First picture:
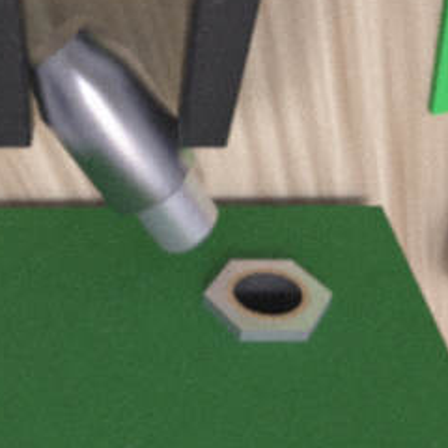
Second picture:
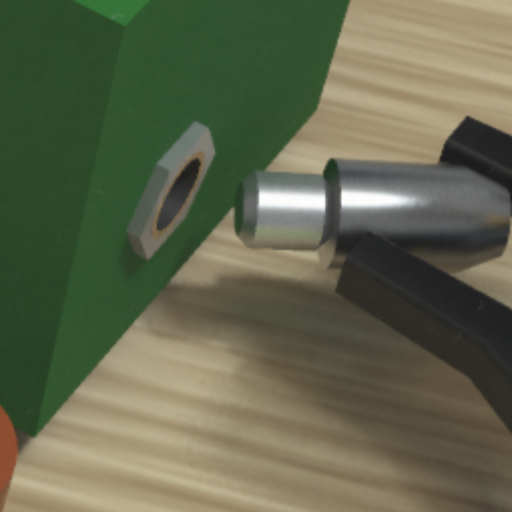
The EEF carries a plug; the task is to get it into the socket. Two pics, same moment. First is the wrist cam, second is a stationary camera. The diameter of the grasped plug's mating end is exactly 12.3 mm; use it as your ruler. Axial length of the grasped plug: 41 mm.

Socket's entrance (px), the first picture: (267, 293)
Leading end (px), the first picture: (192, 234)
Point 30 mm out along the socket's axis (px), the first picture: (299, 131)
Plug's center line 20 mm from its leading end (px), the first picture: (133, 151)
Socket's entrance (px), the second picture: (178, 194)
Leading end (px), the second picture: (239, 208)
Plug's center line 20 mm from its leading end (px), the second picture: (366, 215)
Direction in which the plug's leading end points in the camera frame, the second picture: [-1.00, -0.05, 0.02]
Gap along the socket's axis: 5.5 mm
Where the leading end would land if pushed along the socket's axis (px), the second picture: (208, 193)
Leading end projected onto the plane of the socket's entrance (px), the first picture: (190, 258)

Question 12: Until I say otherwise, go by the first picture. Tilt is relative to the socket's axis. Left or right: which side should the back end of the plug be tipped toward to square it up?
Right

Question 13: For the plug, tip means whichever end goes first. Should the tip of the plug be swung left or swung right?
It should be swung left.

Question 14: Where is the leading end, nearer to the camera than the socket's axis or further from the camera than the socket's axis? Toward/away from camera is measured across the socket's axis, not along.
Further

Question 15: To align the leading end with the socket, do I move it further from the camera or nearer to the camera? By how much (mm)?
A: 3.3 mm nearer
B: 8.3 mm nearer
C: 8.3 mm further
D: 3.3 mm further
B

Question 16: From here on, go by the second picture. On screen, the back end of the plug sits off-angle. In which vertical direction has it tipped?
Up

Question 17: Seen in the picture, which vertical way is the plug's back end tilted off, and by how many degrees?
Up, 25°
